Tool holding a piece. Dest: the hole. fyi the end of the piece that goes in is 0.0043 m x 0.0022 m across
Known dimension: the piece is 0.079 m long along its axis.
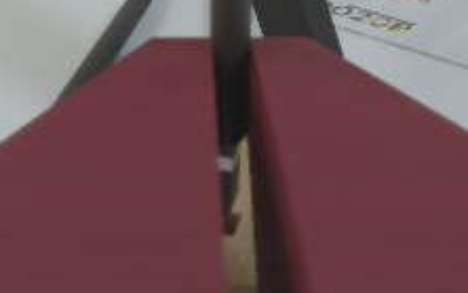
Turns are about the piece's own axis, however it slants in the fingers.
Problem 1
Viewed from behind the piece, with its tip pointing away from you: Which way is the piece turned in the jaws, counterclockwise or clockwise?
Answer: clockwise

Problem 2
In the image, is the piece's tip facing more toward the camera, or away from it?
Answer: away

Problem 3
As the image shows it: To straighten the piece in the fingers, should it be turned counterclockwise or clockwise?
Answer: counterclockwise

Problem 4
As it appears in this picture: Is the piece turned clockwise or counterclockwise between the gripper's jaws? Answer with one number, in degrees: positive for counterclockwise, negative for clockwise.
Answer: -16
